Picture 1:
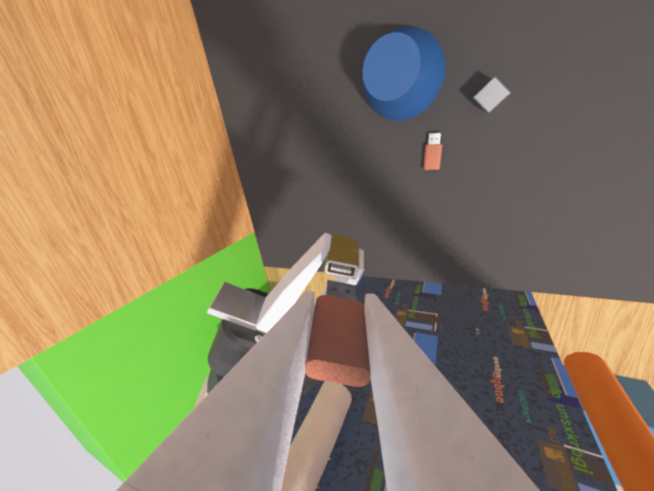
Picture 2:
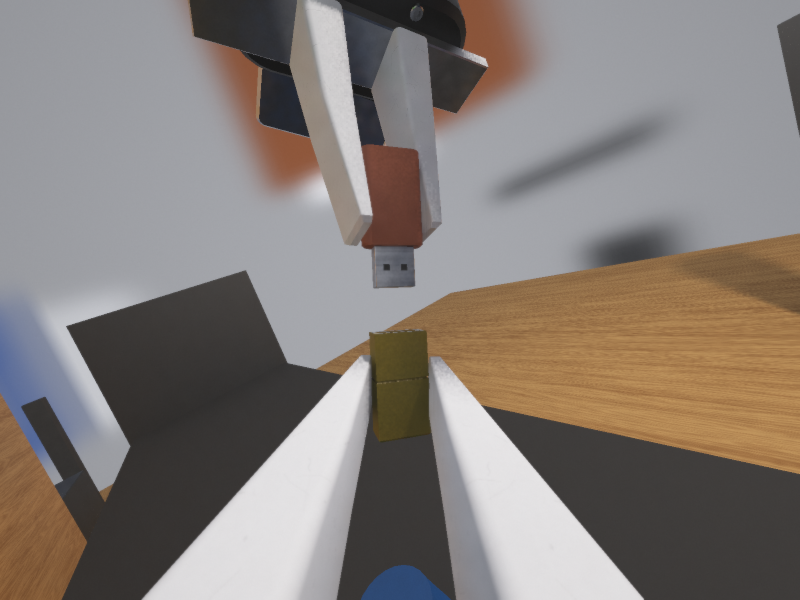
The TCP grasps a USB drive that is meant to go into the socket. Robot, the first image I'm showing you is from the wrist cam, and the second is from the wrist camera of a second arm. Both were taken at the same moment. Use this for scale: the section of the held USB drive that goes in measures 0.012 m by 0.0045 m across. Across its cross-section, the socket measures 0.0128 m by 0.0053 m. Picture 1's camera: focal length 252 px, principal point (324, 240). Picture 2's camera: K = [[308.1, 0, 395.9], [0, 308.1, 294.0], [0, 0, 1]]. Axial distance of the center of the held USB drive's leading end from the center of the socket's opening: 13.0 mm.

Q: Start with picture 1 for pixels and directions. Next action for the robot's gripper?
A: It's lined up and straight, so slide it straight in.

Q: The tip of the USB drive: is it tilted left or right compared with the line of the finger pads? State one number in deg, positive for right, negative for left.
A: 0

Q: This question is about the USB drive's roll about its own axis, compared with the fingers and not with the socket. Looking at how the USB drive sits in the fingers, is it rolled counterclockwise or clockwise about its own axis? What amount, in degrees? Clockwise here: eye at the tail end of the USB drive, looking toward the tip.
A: 10 deg clockwise
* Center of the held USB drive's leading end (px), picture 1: (340, 286)
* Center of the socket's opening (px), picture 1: (341, 269)
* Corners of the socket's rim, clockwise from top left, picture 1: (328, 262), (356, 267), (353, 276), (326, 271)
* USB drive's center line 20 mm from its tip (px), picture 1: (339, 320)
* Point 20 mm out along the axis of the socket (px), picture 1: (340, 296)
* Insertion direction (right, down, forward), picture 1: [0.08, -0.43, 0.90]
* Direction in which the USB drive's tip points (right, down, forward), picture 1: [0.07, -0.44, 0.90]
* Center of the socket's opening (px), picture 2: (397, 331)
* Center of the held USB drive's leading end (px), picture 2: (394, 287)
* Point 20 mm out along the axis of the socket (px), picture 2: (394, 263)
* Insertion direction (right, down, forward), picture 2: [0.05, 1.00, -0.04]
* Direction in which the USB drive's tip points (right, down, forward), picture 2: [0.04, 1.00, -0.04]
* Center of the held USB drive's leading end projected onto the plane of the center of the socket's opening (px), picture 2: (396, 331)
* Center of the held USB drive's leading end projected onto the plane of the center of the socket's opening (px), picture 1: (340, 269)

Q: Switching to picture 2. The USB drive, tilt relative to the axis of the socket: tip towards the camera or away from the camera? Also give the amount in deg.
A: 0 deg
